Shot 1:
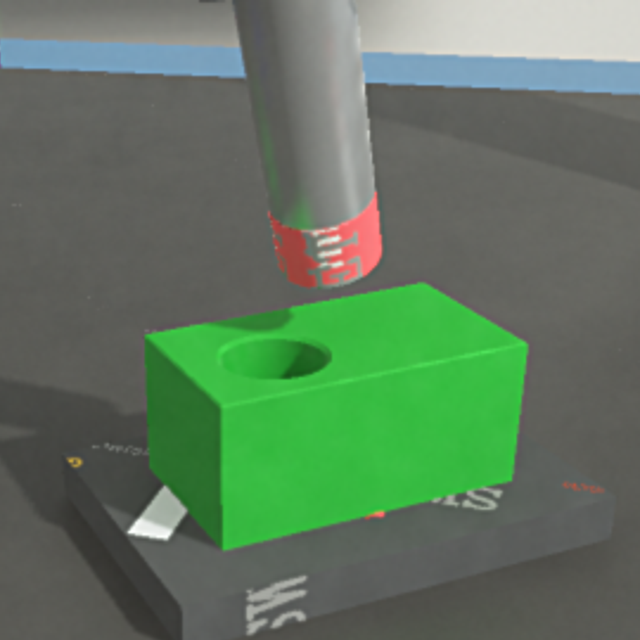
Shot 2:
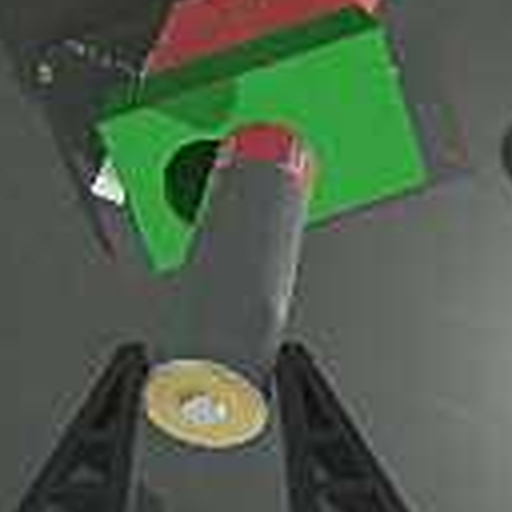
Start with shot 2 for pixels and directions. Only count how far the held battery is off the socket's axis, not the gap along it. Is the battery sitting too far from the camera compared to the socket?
No
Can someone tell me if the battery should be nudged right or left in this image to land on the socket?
It should be nudged left.
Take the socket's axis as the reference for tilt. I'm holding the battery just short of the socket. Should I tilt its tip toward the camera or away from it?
Away from the camera.
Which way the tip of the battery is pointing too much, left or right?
It points too much to the right.
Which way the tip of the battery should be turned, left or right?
It should be turned to the left.
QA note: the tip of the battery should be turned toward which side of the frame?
Left
